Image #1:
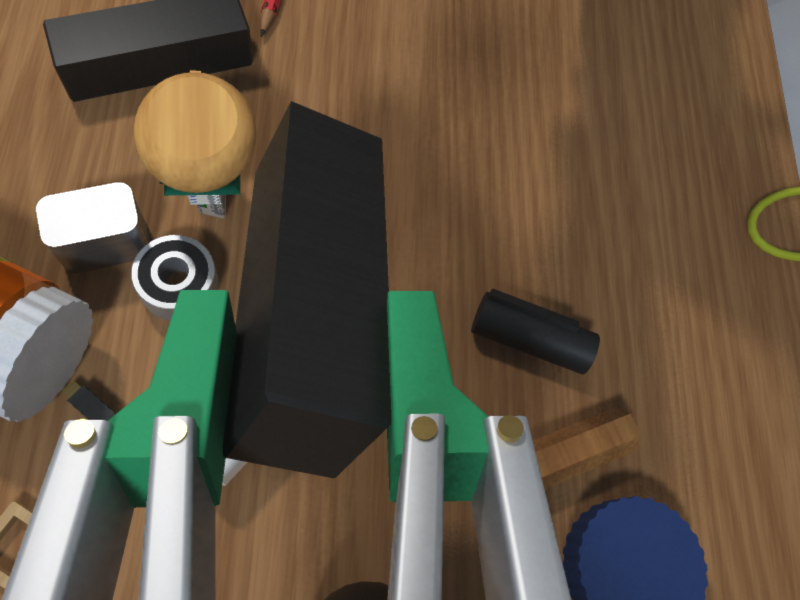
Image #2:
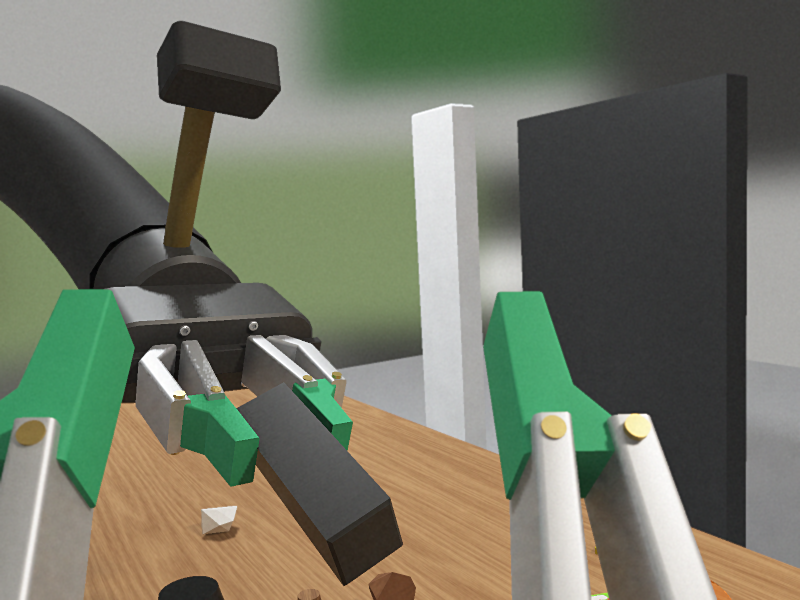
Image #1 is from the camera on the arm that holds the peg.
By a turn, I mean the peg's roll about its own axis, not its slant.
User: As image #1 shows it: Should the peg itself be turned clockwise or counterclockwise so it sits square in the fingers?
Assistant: Counterclockwise
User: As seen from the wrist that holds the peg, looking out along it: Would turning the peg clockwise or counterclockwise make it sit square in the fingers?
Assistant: Counterclockwise
